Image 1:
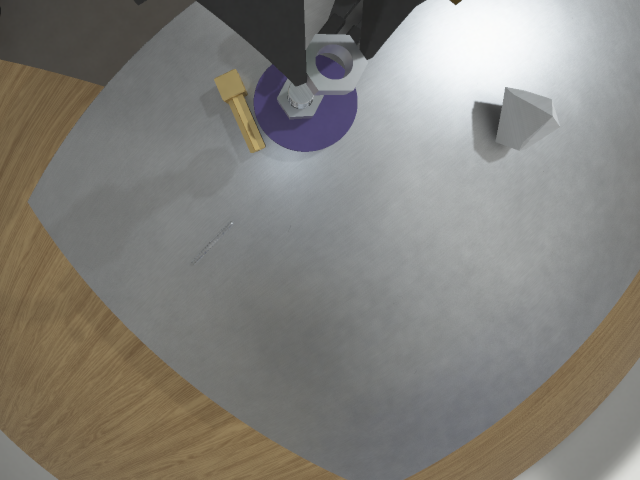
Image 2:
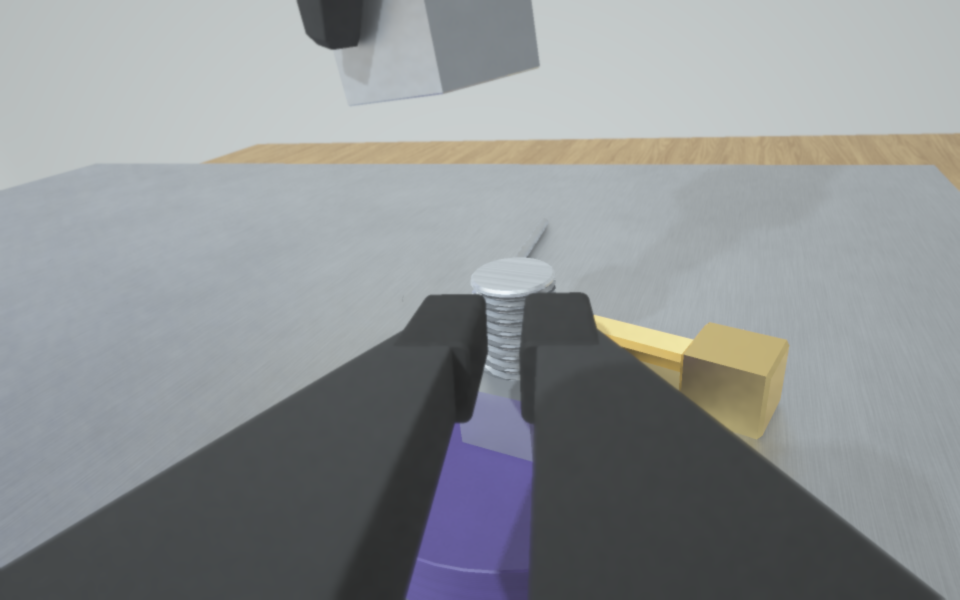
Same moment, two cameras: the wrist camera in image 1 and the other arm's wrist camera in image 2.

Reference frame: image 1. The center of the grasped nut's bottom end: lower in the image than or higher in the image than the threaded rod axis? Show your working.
Lower end at [328, 68], threaded rod at [301, 90]
Gap along the axis ≈ 43.2 mm
Pushed straight on, it lands at [320, 85]
Its miss has a component of 6.2 px up in the image
Scale that way ≈ 1.32 px/mm
Offset = 6.2 / 1.32 = 4.7 mm
=> higher

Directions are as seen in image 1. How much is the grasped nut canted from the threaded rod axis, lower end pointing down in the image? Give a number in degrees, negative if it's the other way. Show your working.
Lower end at [328, 68]
10 mm back along its center line: [331, 64]
If it were straight, that would be at [330, 64]
The difference has a component of 0.7 px down in the image
At about 1.66 px/mm, that's 0.7 / 1.66 = 0.4 mm
Its top leans asin(0.4 / 10) = 2° that way, so its lower end points up in the image
=> -2

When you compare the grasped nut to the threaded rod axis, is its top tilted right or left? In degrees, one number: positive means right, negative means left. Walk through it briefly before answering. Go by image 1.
Lower end at [328, 68]
10 mm back along its center line: [331, 64]
If it were straight, that would be at [330, 64]
The difference has a component of 1.3 px right
At about 1.83 px/mm, that's 1.3 / 1.83 = 0.7 mm
Its top leans asin(0.7 / 10) = 4° that way, so its lower end points left
=> 4
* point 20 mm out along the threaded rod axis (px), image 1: [302, 84]
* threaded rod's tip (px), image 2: [512, 273]
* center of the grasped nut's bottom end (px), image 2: [444, 81]
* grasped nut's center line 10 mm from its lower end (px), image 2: [431, 20]
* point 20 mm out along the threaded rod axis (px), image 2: [505, 187]
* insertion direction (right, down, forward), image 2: [0.10, 0.89, 0.45]
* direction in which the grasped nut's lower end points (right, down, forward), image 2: [0.18, 0.88, 0.44]
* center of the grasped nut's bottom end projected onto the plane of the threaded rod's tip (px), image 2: [470, 297]

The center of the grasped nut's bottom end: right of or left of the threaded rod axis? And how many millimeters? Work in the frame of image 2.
left, 9.7 mm
